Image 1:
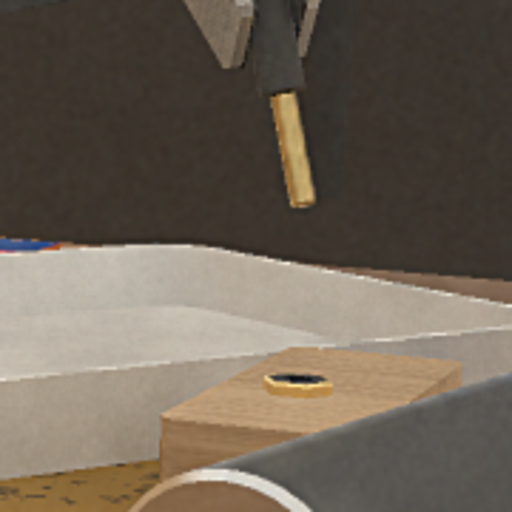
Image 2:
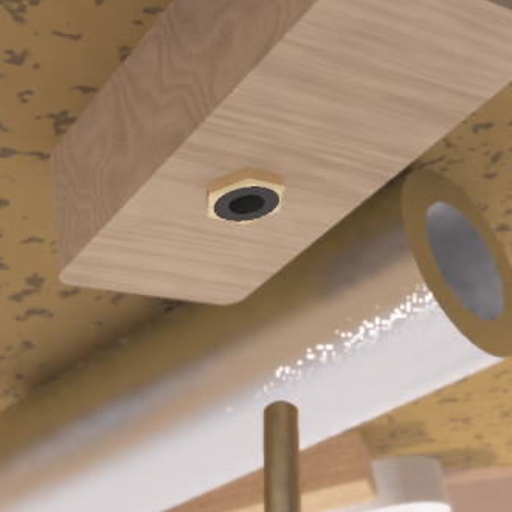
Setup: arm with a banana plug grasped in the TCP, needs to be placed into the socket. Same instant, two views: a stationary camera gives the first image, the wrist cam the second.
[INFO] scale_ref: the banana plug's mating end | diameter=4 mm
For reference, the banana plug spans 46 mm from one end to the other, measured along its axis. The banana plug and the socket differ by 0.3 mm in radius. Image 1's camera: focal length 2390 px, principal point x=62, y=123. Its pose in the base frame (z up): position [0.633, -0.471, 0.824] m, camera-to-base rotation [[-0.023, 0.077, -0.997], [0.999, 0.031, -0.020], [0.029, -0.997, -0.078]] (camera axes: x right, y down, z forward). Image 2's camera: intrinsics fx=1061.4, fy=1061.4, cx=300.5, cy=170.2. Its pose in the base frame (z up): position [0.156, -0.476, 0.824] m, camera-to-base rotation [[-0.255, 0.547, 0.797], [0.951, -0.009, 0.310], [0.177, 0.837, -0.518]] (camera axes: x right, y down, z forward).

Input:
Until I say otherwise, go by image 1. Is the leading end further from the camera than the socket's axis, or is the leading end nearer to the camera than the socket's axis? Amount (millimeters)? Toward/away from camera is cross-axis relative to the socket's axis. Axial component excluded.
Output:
0 mm
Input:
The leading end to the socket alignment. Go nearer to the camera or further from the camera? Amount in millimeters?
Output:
0 mm
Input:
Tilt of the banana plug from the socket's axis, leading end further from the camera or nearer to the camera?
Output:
Nearer
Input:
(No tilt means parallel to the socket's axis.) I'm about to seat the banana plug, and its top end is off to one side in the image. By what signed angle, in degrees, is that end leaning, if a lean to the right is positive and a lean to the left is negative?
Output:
-13°
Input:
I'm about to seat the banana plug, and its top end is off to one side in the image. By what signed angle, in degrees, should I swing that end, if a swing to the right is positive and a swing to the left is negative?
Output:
13°
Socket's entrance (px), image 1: x=298, y=378
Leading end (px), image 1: x=304, y=206
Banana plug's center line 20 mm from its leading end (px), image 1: x=280, y=79
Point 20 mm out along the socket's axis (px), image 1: x=303, y=250
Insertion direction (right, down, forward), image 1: [-0.03, 1.00, 0.08]
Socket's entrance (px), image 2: x=246, y=204
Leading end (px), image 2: x=280, y=407
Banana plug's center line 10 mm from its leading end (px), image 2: x=282, y=487
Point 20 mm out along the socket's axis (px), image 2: x=272, y=350
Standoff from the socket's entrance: 27 mm
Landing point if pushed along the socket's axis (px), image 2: x=245, y=205
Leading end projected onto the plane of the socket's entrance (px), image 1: x=297, y=379
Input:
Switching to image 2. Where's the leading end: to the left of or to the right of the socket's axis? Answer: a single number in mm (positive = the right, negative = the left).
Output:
0
